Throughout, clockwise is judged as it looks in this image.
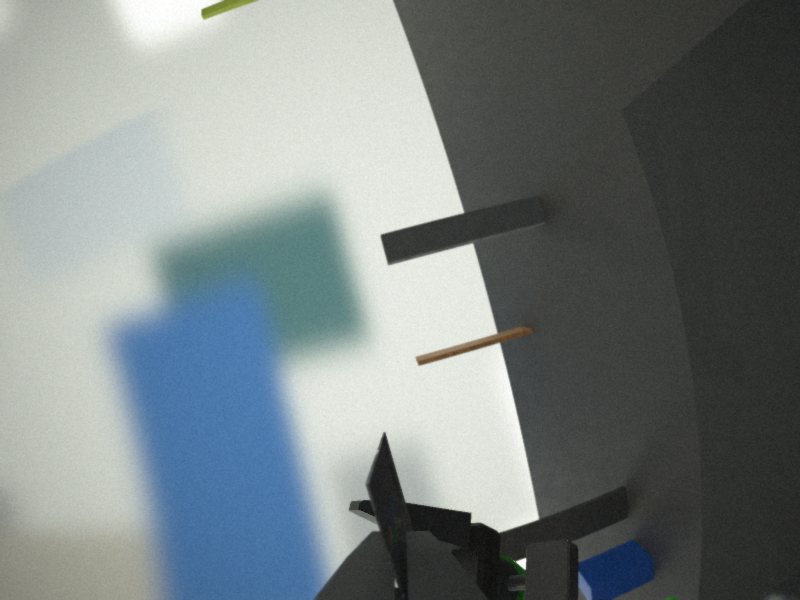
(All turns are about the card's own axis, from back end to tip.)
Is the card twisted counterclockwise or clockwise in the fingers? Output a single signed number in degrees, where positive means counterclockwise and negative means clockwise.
15
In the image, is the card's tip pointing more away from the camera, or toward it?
away
